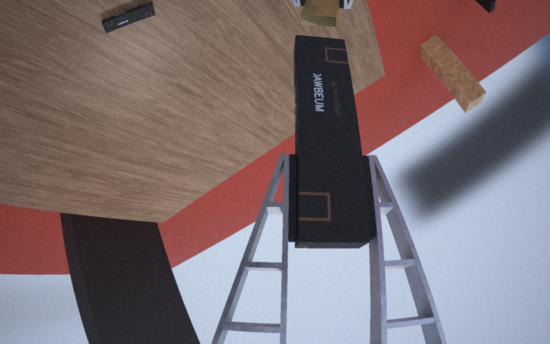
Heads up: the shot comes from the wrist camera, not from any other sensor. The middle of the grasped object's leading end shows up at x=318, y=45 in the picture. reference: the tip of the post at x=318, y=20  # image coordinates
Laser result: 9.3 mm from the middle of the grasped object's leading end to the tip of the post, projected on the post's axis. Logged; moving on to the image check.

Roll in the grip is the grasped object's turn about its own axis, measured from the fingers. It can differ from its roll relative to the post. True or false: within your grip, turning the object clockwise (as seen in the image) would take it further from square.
True
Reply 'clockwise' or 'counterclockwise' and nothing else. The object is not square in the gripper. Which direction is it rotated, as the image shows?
clockwise
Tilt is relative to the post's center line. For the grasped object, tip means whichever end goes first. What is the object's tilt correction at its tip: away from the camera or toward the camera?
The tip needs 3° toward the camera.
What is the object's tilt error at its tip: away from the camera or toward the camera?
The tip is off by 3° away from the camera.
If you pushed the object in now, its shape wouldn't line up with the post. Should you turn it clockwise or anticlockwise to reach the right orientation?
Turn it anticlockwise.
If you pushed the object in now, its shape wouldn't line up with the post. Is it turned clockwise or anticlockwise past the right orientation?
It's turned clockwise past it.
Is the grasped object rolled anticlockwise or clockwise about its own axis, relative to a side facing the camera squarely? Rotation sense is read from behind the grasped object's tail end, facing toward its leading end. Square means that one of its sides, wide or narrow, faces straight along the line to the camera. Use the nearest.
clockwise
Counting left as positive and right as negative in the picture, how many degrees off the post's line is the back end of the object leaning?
-13°
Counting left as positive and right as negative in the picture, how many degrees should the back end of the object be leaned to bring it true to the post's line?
13°
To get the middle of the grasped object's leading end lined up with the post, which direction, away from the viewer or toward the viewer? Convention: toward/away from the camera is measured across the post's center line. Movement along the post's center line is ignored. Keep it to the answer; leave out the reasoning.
toward
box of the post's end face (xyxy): [300, 15, 336, 26]
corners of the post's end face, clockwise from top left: x=300, y=15, x=336, y=17, x=336, y=26, x=301, y=24
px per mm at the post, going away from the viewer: 1.7
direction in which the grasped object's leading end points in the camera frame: [0.03, -0.91, 0.41]
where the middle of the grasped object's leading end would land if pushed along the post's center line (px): x=322, y=32
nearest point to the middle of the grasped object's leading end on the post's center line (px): x=314, y=33
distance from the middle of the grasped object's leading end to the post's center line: 7.0 mm
